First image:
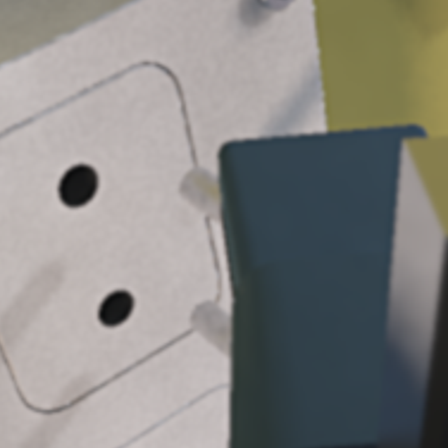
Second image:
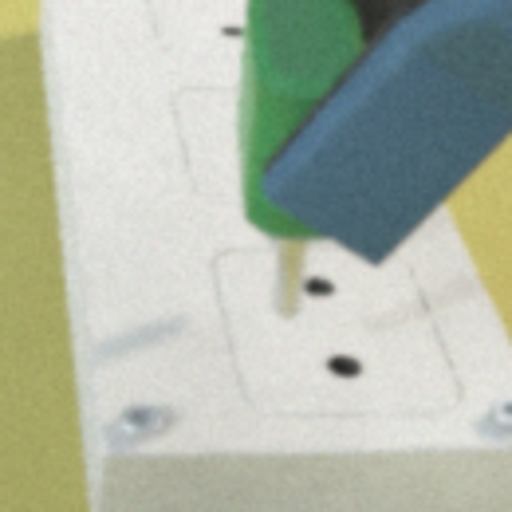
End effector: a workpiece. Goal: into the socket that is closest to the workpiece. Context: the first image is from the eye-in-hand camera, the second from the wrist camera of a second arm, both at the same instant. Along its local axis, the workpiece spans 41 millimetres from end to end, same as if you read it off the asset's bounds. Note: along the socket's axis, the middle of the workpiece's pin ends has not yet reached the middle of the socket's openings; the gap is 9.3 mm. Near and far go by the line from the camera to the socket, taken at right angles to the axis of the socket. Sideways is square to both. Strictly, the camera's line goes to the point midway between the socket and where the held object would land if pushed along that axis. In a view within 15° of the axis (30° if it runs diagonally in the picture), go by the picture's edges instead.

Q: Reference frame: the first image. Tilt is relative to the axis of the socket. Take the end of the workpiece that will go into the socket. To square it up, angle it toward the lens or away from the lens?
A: Away from the lens
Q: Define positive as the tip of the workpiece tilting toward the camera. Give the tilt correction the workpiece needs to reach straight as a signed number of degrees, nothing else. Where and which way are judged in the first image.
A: -3
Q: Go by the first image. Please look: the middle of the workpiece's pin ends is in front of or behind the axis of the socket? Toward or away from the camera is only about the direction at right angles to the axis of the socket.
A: Behind
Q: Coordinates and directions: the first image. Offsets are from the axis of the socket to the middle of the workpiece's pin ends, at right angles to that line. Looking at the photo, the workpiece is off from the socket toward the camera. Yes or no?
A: No
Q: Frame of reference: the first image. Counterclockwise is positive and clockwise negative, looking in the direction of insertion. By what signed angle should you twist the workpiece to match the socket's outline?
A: +7°
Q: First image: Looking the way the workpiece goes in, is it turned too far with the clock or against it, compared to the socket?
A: With it
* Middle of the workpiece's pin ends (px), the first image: [196, 251]
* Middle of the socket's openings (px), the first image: [98, 250]
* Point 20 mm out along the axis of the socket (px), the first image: [189, 323]
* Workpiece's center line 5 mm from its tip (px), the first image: [221, 270]
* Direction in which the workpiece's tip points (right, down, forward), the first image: [-0.56, -0.51, 0.65]
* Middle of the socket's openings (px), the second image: [330, 325]
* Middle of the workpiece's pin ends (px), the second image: [281, 274]
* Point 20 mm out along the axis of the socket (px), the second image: [347, 216]
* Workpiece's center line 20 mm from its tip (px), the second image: [293, 157]
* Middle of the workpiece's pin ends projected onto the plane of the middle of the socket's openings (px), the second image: [274, 323]
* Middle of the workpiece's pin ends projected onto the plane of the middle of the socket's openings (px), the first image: [155, 222]
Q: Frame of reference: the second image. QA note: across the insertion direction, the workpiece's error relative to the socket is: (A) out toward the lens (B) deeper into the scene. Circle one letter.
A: A
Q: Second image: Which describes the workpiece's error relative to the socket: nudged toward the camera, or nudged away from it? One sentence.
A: It's nudged toward the camera.
